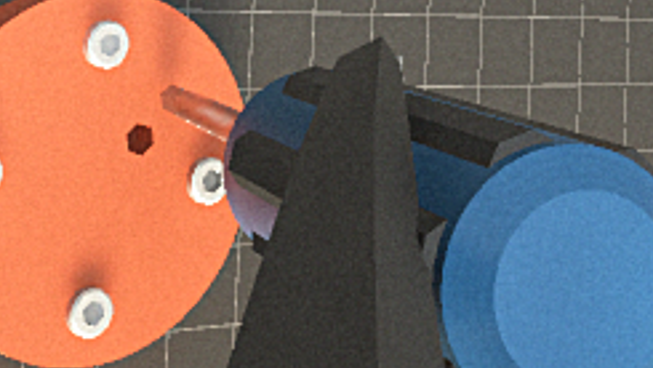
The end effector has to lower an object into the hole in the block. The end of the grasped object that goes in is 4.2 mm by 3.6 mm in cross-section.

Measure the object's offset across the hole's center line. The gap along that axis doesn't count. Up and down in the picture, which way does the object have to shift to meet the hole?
Down

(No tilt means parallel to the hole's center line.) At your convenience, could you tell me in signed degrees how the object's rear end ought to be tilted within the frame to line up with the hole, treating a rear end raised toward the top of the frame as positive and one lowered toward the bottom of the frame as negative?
+4°

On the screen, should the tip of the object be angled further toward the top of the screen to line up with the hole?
No

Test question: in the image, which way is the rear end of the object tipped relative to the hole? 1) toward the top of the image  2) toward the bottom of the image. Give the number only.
2

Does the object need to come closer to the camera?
Yes.

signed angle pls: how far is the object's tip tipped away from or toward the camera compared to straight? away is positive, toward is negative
+19°

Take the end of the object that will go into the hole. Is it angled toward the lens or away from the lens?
Away from the lens

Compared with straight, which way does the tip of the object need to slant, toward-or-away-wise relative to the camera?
Toward the camera
